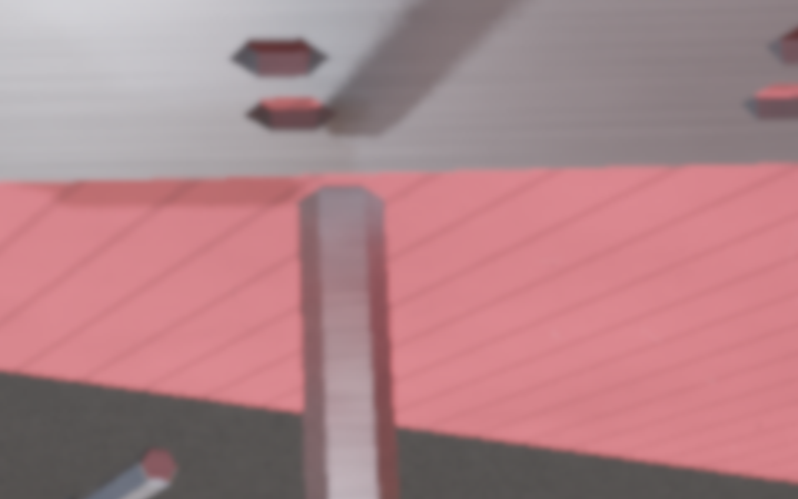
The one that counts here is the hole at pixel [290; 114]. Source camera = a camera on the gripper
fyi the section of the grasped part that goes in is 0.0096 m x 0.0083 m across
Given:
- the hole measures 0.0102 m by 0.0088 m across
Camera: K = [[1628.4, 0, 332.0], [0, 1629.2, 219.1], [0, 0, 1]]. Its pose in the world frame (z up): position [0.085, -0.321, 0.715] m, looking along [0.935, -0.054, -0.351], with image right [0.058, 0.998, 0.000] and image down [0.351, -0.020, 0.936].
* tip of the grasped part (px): (340, 195)
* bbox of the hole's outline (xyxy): [245, 96, 335, 131]
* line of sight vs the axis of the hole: 66°
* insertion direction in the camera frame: [0.00, -0.94, 0.35]
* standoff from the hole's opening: 6.4 mm
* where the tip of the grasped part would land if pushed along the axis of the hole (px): (340, 141)
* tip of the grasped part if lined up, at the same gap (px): (289, 169)
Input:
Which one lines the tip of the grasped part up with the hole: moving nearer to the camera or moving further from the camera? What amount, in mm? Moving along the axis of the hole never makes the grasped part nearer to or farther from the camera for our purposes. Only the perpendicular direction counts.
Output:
7.3 mm nearer
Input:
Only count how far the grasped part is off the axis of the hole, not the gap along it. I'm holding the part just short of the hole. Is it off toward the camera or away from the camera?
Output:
It's off away from the camera.
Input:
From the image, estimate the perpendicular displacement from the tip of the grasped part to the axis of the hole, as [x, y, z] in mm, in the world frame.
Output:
[-7.7, -4.9, 0.0]
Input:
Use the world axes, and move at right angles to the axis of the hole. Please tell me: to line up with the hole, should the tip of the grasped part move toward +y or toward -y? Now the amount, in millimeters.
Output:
4.9 mm -y
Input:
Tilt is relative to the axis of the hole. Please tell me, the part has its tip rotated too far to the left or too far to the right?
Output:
Too far to the left.
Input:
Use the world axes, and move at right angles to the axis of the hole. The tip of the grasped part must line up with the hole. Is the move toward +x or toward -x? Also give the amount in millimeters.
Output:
7.7 mm -x
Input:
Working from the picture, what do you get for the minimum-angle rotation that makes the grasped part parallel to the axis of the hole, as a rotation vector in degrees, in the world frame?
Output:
[2, -3, 0]
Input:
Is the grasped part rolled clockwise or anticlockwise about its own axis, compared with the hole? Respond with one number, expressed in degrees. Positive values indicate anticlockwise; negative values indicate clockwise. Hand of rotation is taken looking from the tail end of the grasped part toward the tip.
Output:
-3
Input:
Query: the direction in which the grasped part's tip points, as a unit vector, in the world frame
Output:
[-0.05, -0.03, -1.00]
